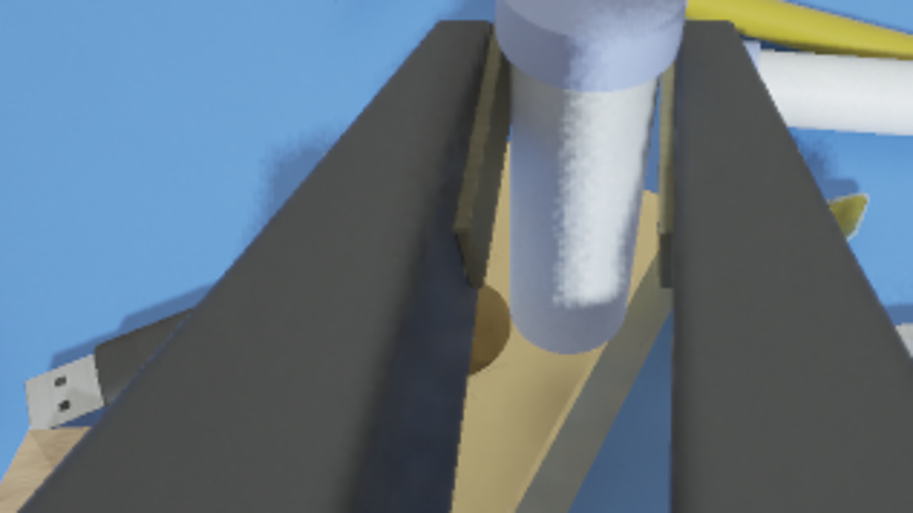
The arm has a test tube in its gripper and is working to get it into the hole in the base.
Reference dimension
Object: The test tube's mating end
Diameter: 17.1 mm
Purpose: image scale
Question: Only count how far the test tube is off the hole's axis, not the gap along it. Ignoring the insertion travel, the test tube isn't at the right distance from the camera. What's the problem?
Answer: It's too close to the camera.
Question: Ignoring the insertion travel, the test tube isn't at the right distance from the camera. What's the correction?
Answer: Move it farther from the camera.
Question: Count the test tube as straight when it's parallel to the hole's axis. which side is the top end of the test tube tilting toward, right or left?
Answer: right
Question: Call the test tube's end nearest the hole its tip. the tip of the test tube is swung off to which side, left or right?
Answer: left
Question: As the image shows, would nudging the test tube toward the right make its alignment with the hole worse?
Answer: Yes
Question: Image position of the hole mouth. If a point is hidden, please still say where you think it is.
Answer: [452, 328]
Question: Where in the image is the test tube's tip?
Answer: [568, 307]
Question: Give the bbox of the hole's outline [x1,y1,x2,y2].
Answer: [392, 279, 511, 381]
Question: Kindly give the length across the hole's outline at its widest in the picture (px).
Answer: 122
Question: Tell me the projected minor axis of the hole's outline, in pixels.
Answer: 98
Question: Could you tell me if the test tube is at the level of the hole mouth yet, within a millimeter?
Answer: no
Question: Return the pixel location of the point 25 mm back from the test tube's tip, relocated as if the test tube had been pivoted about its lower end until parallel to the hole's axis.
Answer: [557, 200]
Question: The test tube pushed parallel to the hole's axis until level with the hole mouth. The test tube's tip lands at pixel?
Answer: [574, 362]
